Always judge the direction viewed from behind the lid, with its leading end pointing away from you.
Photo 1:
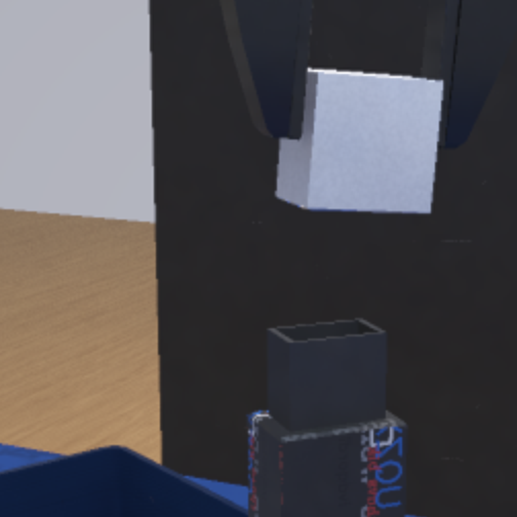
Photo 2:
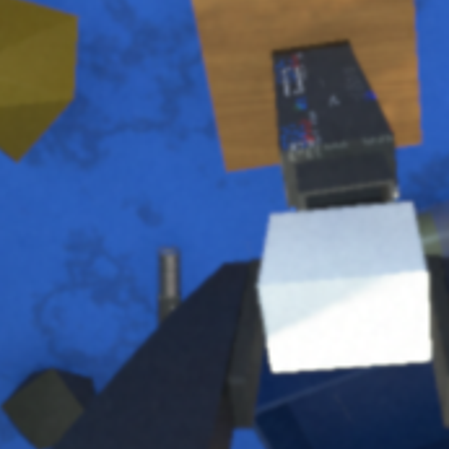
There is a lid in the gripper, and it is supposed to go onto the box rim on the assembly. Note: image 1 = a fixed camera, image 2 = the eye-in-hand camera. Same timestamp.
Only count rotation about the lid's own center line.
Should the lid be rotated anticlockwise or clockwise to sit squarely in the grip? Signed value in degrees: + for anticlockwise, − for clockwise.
-4
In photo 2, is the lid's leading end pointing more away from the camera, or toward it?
away
